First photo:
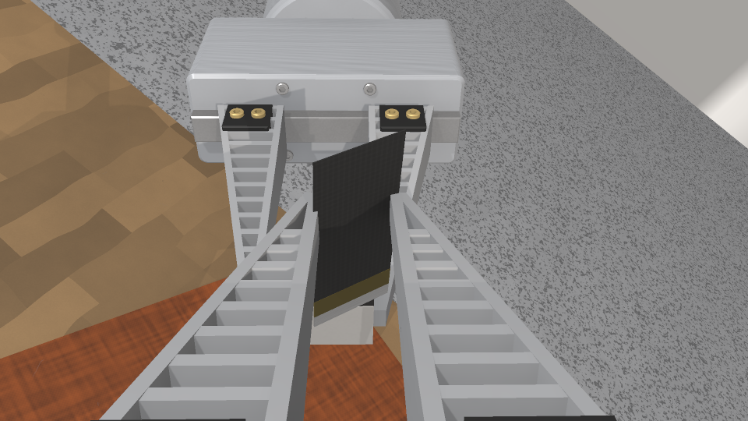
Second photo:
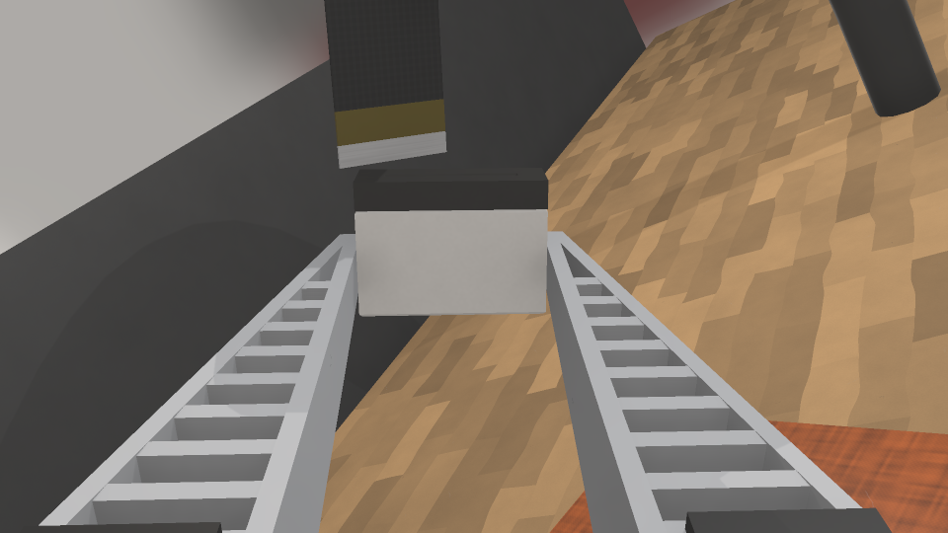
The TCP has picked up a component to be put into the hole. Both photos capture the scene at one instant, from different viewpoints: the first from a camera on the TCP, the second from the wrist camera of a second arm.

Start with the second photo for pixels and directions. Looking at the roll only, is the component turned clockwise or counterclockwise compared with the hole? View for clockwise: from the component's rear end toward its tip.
counterclockwise

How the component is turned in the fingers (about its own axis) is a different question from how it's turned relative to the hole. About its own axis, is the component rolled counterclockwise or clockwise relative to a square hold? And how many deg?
counterclockwise, 31°

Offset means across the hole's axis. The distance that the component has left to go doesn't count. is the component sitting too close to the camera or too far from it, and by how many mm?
too far from the camera, 10.9 mm

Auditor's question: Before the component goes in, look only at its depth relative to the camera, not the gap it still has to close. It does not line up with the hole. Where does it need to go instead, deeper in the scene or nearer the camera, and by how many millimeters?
Nearer the camera, 10.9 mm

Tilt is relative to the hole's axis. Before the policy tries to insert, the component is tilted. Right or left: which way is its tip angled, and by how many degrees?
Right, 2 degrees

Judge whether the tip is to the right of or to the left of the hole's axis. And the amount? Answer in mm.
left, 10.0 mm

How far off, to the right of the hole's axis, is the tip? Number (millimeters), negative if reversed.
-10.0
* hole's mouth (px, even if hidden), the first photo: (313, 278)
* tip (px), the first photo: (351, 308)
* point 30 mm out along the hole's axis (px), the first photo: (307, 199)
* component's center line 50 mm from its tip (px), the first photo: (359, 164)
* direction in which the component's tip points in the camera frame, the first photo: [-0.06, 0.70, 0.71]
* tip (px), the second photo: (394, 159)
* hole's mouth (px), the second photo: (450, 174)
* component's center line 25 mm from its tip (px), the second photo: (384, 19)
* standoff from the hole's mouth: 0.8 mm
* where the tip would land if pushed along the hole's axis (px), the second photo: (394, 163)
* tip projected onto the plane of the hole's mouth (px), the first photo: (351, 310)
